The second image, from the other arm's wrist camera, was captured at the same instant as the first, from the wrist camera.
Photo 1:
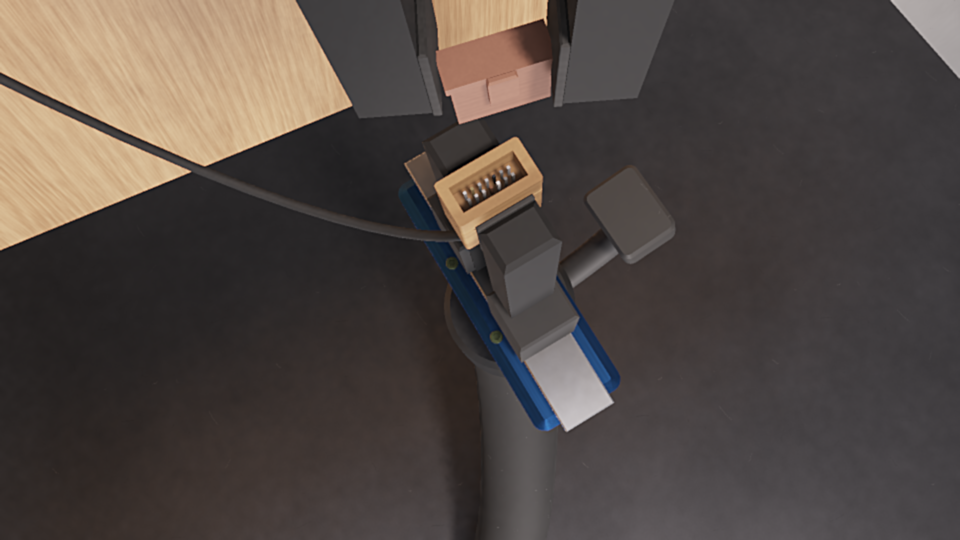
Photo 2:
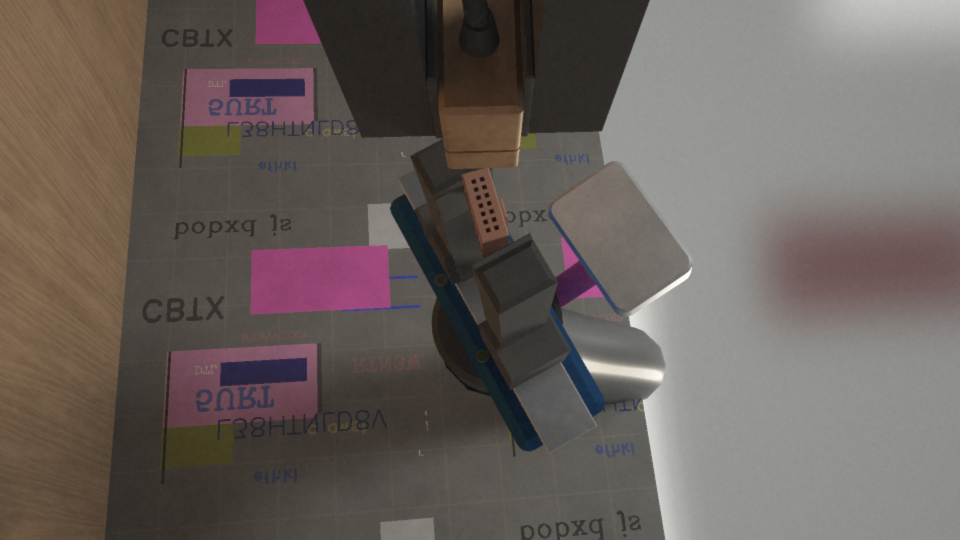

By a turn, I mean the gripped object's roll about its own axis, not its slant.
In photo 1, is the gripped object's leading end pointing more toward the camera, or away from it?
away
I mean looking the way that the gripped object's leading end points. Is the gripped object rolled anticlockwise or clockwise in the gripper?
anticlockwise
